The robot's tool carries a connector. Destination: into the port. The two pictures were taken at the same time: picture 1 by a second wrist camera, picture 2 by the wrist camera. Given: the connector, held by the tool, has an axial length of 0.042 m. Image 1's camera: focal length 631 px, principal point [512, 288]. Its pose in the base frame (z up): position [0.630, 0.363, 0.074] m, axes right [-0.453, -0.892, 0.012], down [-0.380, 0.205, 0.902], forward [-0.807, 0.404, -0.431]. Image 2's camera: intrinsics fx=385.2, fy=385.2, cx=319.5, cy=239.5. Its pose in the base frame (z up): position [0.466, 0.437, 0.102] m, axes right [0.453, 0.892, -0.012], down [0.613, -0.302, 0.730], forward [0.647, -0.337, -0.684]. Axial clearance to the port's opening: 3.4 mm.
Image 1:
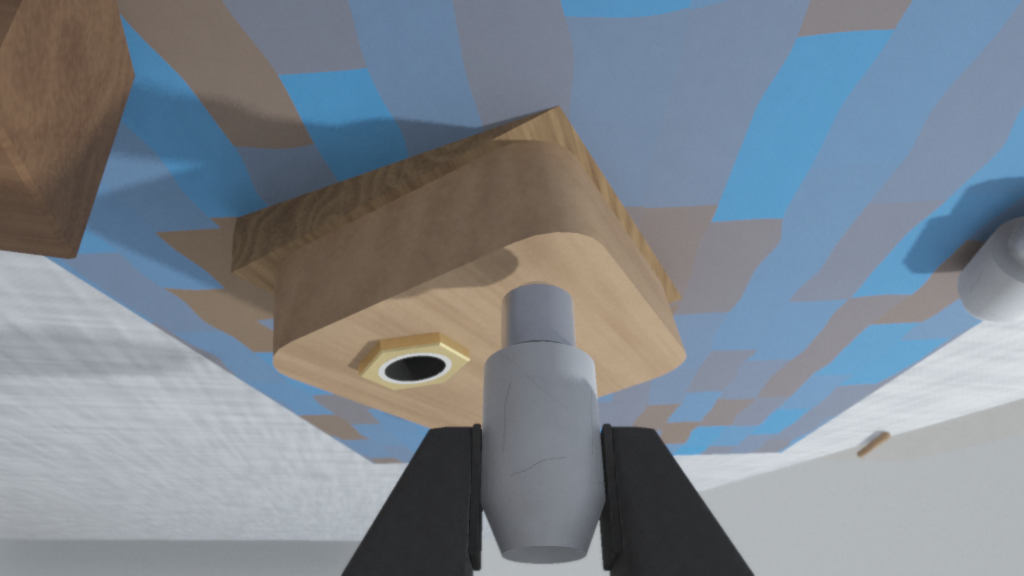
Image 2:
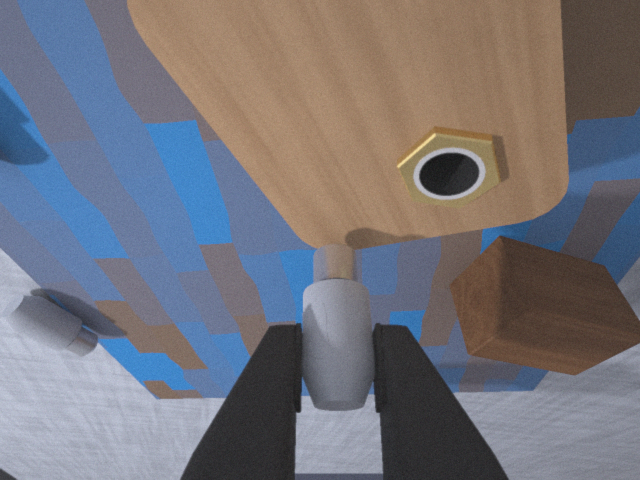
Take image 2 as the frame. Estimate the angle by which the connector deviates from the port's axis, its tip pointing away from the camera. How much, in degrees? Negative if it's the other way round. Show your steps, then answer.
If it were straight, the connector would be seen about 53° from end-on
It's seen about 57° from end-on
Its rear end leans 57 - 53 = 4° farther from the camera, so its tip points closer to the camera
=> -4

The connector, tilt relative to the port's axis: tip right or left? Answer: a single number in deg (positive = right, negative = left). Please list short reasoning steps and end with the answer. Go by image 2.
Tip at [335, 250]
30 mm back along its center line: [337, 354]
If it were straight, that would be at [316, 349]
The difference has a component of 21.0 px right
At about 4.13 px/mm, that's 21.0 / 4.13 = 5.1 mm
Its rear end leans asin(5.1 / 30) = 10° that way, so its tip points left
=> -10

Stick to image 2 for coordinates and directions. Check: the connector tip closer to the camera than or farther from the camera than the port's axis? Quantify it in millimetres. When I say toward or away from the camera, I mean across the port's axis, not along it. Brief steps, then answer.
Image 2: tip at [335, 250], port at [448, 175]
Image 1: tip at [537, 295], port at [415, 368]
Let g be the gap along the axis, d the offset away from image 2's camera, and s the offset to the right in image 2
s ≈ -26.3 mm
In image 2 it looks 18.4 mm out along the axis: 0.66 g + 0.73 d + 0.16 s = 18.4
In image 1 it looks -9.8 mm out along the axis: 0.91 g - 0.4 d + 0.06 s = -9.8
Solving: g = 3.3 mm, d = 28.0 mm
=> Farther, 28.0 mm
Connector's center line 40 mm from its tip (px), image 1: [543, 541]
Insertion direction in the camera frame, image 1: [-0.17, -0.85, 0.50]
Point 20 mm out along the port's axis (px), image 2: [451, 244]
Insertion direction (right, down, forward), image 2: [0.17, -0.77, 0.61]
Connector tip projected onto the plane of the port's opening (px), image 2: [336, 241]
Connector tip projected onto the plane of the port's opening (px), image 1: [533, 278]

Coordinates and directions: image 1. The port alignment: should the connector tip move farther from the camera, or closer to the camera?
Farther

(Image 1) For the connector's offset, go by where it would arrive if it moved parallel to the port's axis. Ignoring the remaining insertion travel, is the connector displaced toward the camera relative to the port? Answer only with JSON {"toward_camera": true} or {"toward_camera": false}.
{"toward_camera": true}
